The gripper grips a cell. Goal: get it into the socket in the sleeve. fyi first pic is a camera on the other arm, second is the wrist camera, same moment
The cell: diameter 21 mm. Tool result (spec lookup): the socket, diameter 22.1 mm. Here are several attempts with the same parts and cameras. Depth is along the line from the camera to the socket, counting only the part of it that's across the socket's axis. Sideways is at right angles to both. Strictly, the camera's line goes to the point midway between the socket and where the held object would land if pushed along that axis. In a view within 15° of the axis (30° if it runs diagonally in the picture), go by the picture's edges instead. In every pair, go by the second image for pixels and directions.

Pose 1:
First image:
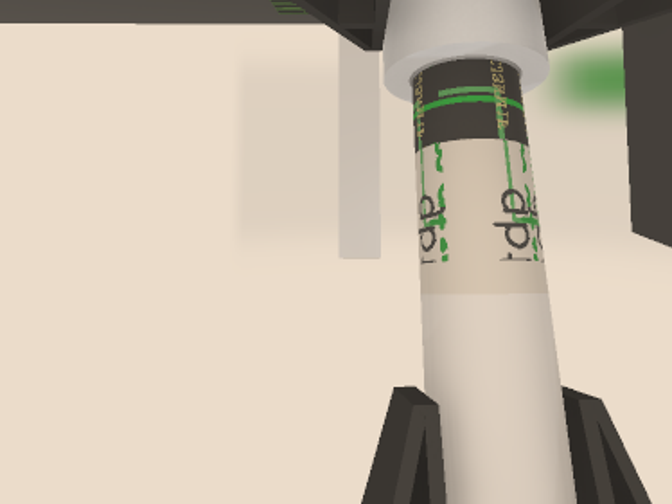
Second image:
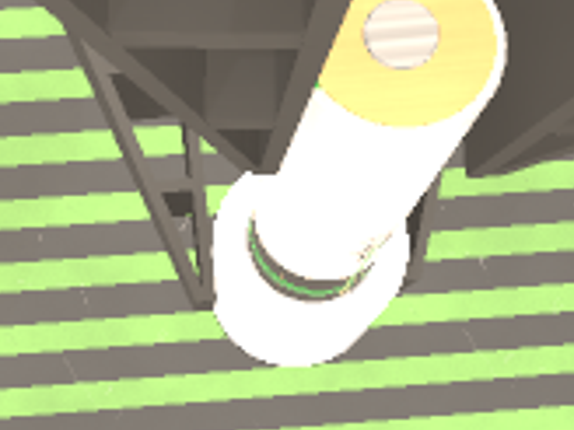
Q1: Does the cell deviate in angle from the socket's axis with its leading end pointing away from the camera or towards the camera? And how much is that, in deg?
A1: 0°
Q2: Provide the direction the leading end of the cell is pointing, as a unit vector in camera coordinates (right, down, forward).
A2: [0.00, 0.28, 0.96]
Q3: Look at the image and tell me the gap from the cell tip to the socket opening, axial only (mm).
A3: 0 mm

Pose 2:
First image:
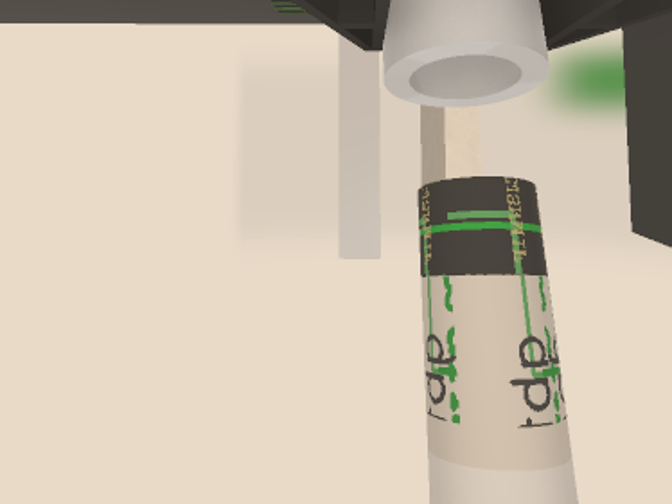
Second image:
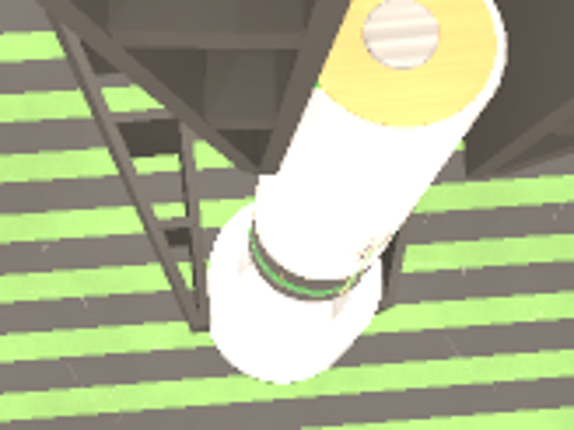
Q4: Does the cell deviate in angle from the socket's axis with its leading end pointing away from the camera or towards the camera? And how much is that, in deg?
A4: 0°
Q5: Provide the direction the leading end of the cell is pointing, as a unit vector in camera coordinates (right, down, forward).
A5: [0.00, 0.28, 0.96]
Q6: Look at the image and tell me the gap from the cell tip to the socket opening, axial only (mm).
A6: 22 mm

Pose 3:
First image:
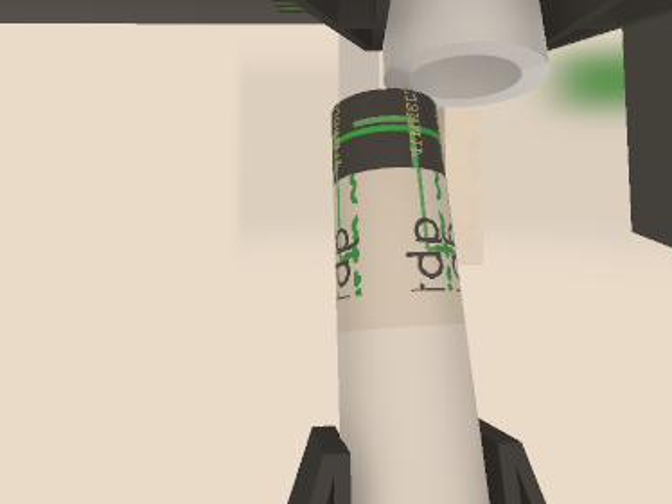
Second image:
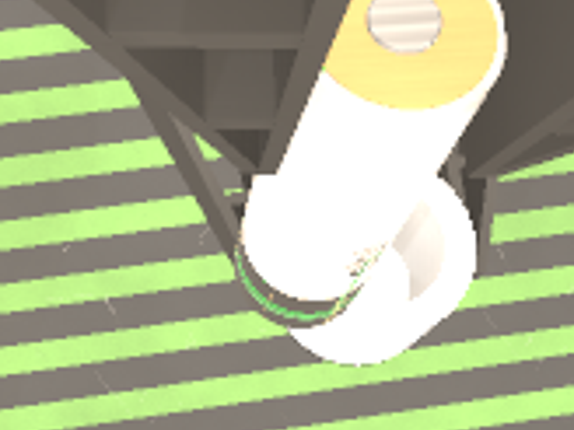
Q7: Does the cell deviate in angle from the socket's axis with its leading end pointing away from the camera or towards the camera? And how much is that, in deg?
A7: towards, 5°
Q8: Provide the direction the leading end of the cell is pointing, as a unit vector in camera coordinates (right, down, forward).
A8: [-0.04, 0.37, 0.93]
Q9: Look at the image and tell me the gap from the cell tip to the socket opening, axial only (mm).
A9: 5 mm

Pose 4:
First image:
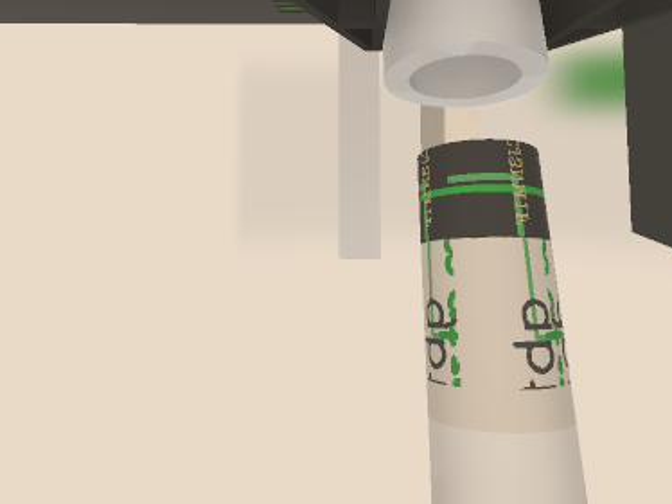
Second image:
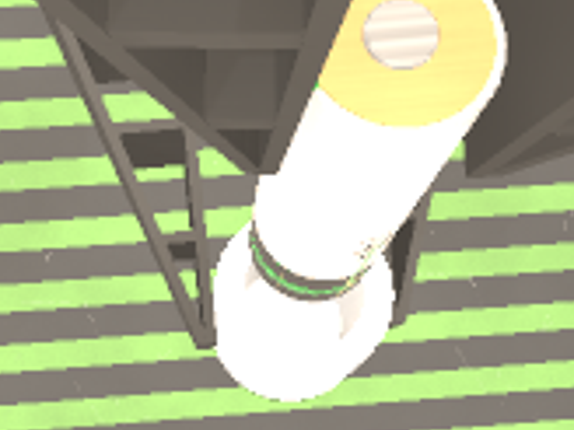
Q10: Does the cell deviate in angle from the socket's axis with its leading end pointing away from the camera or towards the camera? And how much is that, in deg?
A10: 0°
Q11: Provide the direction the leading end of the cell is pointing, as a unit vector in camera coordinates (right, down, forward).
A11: [0.00, 0.28, 0.96]
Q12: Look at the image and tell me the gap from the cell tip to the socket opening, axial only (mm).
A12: 16 mm

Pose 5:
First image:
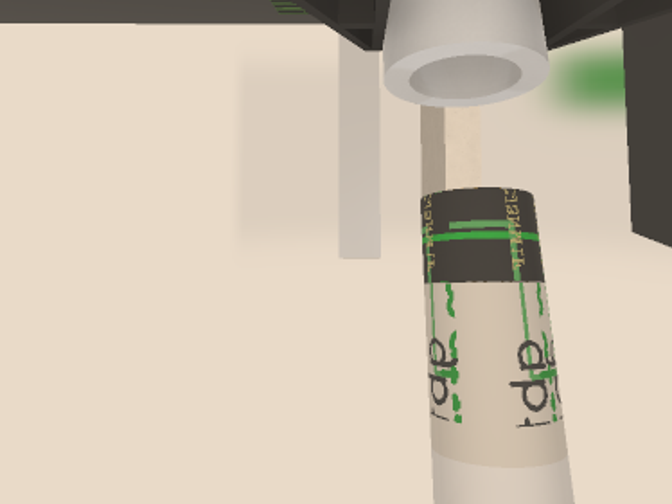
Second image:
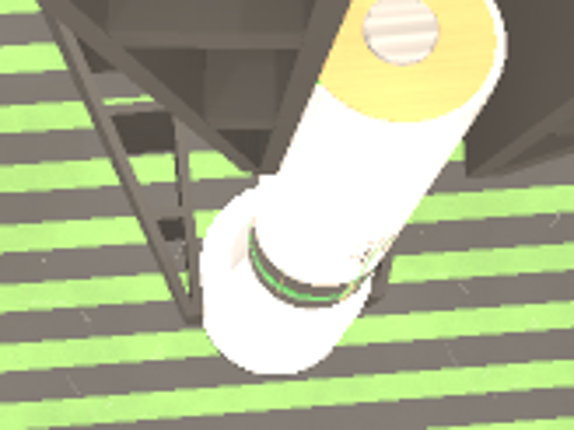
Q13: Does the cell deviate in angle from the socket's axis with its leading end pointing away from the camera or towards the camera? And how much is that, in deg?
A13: 0°
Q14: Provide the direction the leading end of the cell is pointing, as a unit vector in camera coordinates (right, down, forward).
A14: [0.00, 0.31, 0.95]
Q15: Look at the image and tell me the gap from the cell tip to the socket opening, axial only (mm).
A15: 22 mm
